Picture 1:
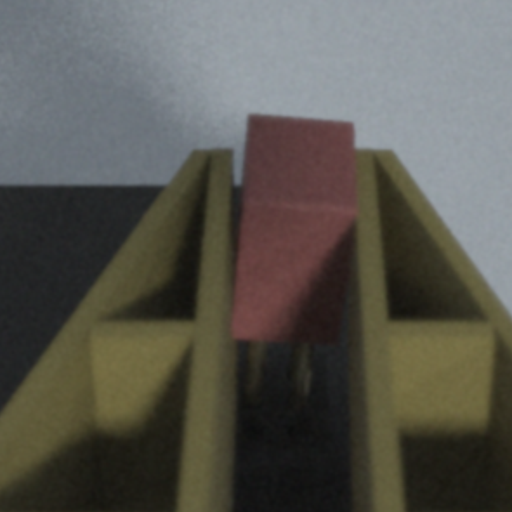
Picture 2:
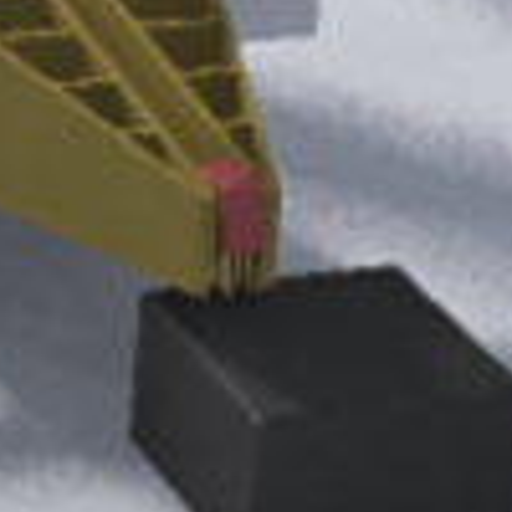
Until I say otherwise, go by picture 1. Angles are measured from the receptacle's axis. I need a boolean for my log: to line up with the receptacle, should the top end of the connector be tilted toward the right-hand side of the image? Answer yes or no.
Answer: no
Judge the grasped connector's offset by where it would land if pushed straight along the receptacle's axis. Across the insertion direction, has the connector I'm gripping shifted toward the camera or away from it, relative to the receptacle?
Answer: It has shifted away from the camera.
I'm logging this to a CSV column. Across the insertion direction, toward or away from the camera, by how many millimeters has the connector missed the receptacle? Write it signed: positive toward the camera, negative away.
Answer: -0.8
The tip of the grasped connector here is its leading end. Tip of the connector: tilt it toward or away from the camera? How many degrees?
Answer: Toward, 2°
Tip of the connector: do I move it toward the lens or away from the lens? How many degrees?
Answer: Toward the lens, 2°
